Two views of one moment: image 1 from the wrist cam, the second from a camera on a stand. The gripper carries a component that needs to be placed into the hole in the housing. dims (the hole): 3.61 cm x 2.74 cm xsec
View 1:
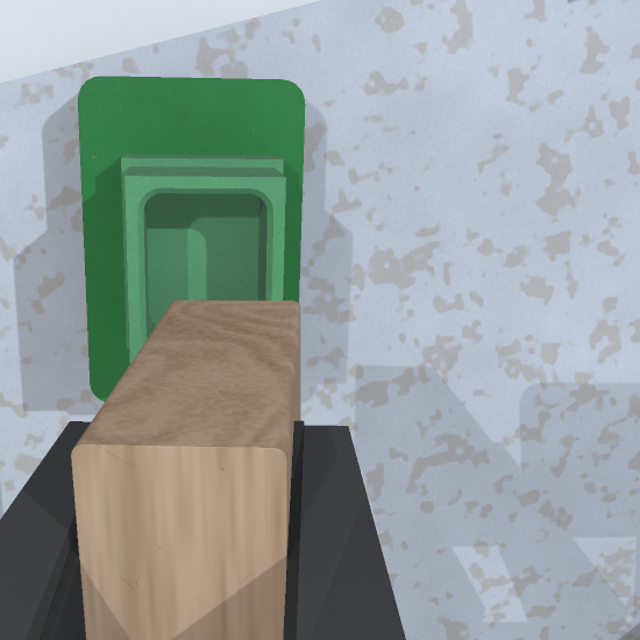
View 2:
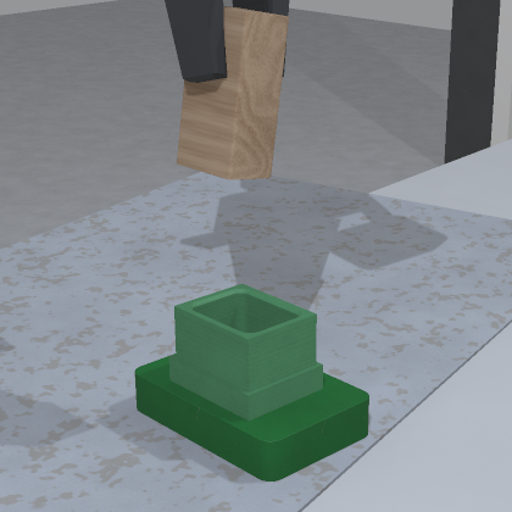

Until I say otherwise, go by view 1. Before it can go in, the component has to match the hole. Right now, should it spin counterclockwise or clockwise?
clockwise
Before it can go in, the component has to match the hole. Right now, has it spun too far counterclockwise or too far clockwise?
counterclockwise
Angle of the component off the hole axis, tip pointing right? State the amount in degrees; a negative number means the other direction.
9
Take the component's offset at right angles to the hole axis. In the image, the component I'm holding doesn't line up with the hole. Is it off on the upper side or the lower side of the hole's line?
lower
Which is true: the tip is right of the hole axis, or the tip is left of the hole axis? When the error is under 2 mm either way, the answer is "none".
Right
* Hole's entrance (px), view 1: (206, 275)
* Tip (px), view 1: (236, 387)
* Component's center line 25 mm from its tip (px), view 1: (220, 448)
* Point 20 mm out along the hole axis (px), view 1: (209, 296)
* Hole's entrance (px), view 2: (245, 309)
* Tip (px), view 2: (223, 170)
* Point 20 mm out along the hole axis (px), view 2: (244, 261)
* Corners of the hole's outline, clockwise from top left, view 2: (188, 306), (241, 288), (302, 313), (249, 333)
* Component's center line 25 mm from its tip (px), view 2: (230, 103)
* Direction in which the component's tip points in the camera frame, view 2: [-0.13, 0.96, 0.25]
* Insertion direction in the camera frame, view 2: [-0.03, 0.93, 0.37]
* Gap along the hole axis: 55 mm
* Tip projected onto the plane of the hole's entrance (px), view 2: (226, 306)
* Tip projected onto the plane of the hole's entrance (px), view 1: (220, 306)
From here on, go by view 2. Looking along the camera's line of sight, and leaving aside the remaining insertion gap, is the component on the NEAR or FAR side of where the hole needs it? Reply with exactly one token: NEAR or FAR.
FAR
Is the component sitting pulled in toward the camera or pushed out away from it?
Pushed out away from the camera, 4 mm.
